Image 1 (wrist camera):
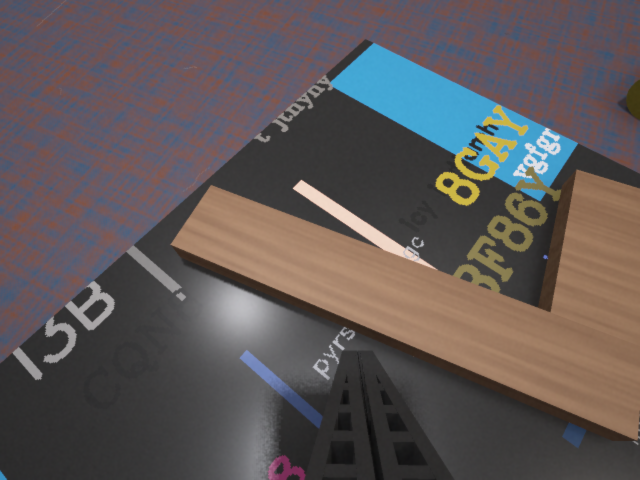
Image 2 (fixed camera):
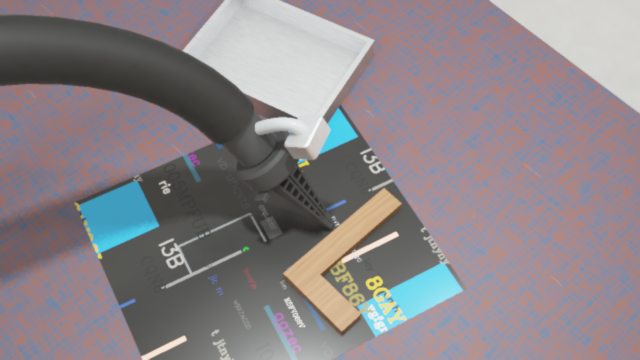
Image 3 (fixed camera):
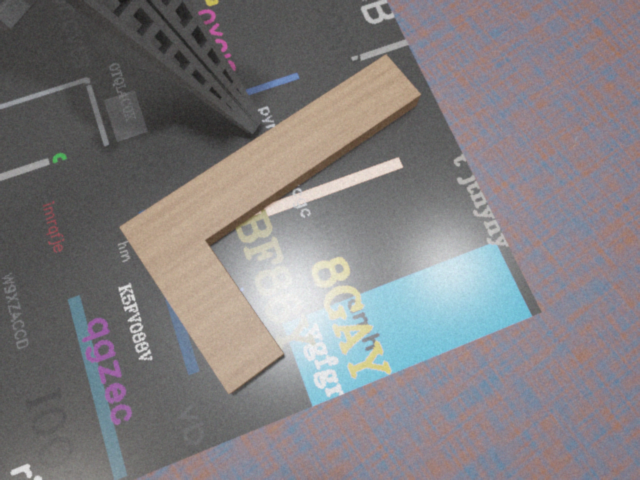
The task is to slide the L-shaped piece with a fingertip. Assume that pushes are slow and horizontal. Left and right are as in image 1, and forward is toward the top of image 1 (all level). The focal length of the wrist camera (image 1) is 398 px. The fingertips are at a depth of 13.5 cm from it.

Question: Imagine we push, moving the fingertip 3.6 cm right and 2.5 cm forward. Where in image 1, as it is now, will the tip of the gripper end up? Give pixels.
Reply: (451, 286)

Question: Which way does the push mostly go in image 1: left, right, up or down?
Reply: right

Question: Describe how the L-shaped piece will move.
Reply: It slides along with almost no turn.
